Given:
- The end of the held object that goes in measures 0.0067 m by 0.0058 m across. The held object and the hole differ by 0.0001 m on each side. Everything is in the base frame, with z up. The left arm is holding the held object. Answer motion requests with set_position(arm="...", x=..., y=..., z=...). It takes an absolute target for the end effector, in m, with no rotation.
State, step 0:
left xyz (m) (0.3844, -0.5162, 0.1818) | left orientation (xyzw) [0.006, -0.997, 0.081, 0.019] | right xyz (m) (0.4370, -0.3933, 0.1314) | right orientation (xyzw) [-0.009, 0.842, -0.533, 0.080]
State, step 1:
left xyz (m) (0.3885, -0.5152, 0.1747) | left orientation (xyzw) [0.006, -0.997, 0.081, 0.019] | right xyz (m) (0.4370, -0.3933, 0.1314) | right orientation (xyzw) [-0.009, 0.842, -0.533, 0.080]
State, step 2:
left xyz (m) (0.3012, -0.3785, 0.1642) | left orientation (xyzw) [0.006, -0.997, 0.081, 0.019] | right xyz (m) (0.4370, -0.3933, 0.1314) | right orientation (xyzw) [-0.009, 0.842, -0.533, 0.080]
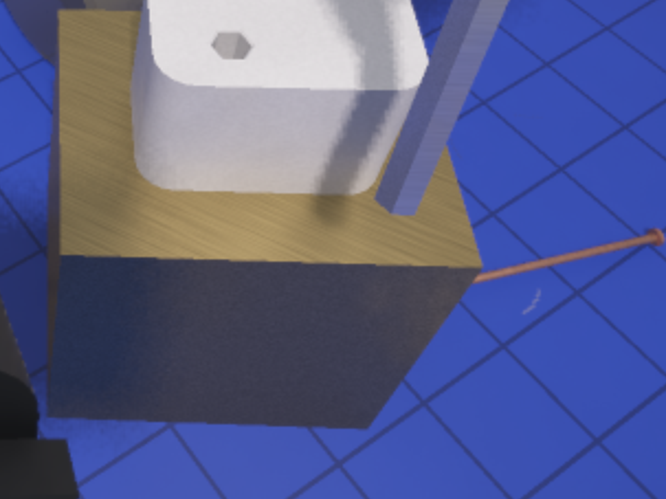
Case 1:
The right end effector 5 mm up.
set_position(arm="right", x=0.4370, y=-0.3933, z=0.1364)
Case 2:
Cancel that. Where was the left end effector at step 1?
(0.3885, -0.5152, 0.1747)
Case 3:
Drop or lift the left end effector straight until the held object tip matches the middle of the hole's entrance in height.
set_position(arm="left", x=0.3012, y=-0.3785, z=0.1605)
